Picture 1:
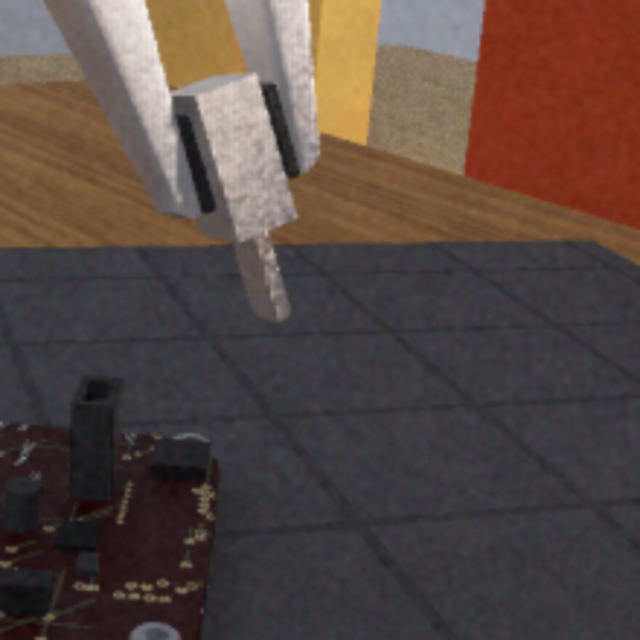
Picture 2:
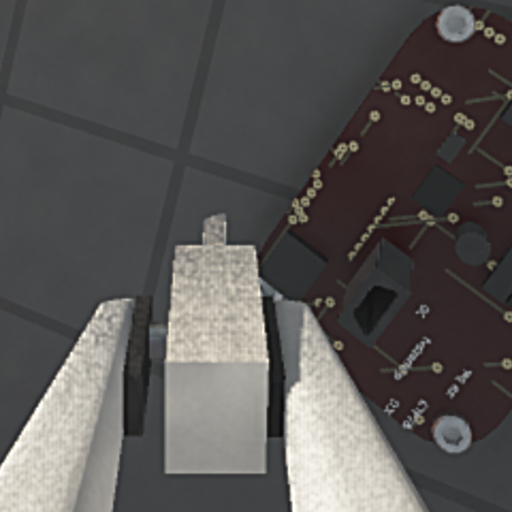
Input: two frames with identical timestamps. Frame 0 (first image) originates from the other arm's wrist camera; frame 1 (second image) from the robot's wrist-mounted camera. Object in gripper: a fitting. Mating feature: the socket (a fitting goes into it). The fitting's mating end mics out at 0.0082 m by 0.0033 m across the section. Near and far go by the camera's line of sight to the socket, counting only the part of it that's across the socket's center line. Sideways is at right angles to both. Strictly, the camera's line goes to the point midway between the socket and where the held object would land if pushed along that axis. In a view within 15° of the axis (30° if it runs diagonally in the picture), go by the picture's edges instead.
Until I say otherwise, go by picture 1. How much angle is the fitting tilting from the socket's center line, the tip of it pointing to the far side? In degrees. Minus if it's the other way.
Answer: -2

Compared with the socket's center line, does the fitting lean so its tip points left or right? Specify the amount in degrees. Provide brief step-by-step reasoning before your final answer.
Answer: Tip at (274, 316)
30 mm back along its center line: (220, 134)
If it were straight, that would be at (291, 127)
The difference has a component of 69.9 px left
At about 6.64 px/mm, that's 69.9 / 6.64 = 10.5 mm
Its rear end leans asin(10.5 / 30) = 20° that way, so its tip points right
Answer: Right, 20 degrees

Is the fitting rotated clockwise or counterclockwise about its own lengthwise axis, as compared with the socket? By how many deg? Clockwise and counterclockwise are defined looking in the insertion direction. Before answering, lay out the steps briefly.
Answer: Across its tip, its midline runs from (267, 319) to (281, 313)
Matched to the socket, that would run from (266, 318) to (283, 314)
So it's rolled about 31° counterclockwise
Answer: Counterclockwise, 31 degrees

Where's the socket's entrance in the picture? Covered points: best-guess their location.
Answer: (98, 390)

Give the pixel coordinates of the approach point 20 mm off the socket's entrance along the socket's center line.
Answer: (104, 270)

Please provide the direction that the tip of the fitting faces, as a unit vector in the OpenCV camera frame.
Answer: [0.28, 0.93, 0.23]

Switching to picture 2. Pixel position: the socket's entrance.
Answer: (373, 307)

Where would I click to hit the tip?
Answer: (214, 233)

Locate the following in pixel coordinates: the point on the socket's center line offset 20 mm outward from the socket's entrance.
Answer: (361, 364)

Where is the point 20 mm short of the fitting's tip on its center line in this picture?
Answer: (215, 313)

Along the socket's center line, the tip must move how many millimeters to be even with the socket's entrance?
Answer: 14.6 mm

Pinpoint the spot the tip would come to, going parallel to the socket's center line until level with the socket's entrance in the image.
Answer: (238, 208)

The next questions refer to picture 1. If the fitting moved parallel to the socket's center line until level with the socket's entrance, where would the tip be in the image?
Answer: (267, 403)

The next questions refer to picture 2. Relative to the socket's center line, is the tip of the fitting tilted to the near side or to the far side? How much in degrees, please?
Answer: Near side, 3 degrees

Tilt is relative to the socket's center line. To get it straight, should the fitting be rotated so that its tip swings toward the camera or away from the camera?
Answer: Away from the camera
